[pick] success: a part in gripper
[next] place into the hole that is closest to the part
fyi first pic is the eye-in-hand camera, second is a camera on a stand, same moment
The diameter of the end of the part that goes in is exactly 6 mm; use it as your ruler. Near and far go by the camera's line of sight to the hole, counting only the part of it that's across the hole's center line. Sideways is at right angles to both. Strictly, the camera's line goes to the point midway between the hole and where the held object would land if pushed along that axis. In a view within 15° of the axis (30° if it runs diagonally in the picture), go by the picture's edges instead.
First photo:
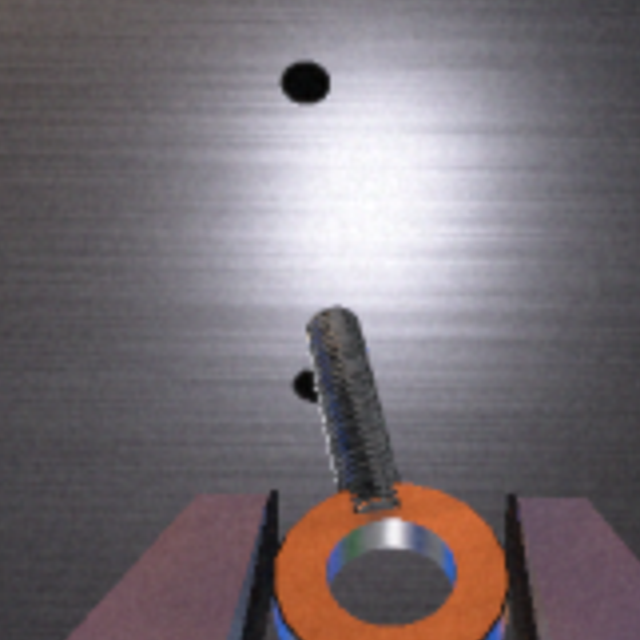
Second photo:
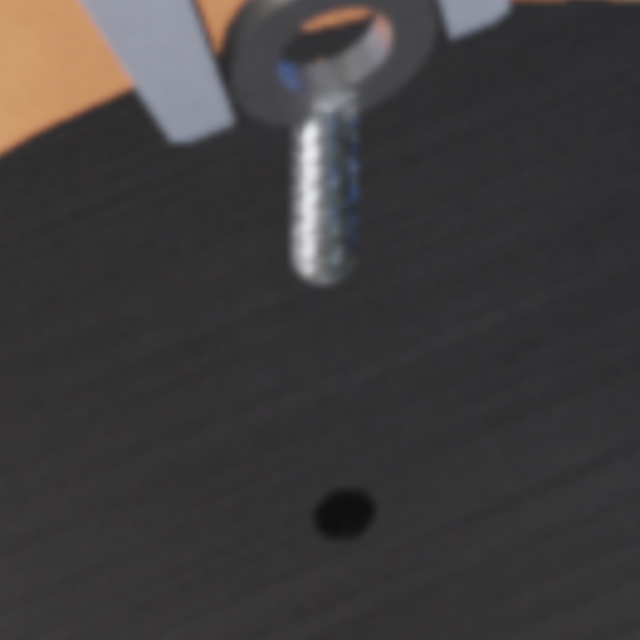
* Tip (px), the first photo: [332, 327]
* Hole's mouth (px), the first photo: [305, 83]
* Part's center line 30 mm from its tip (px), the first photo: [383, 549]
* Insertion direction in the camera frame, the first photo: [-0.01, -0.46, 0.89]
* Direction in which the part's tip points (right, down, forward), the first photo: [-0.21, -0.51, 0.84]
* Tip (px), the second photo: [323, 261]
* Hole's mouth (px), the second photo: [344, 514]
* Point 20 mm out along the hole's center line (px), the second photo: [306, 412]
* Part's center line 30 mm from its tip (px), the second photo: [327, 64]
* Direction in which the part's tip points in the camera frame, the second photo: [-0.12, 0.62, 0.78]
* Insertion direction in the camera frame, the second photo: [0.10, 0.60, 0.79]
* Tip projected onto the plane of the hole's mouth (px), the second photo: [413, 522]
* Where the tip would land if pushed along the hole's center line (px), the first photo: [353, 113]
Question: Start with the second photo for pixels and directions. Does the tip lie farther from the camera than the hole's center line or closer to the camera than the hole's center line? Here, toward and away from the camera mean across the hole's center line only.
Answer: Closer
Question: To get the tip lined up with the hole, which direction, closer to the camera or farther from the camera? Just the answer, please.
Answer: Farther
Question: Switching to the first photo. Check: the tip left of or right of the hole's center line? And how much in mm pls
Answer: Right, 7.0 mm
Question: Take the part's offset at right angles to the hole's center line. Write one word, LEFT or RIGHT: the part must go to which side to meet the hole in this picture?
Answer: LEFT
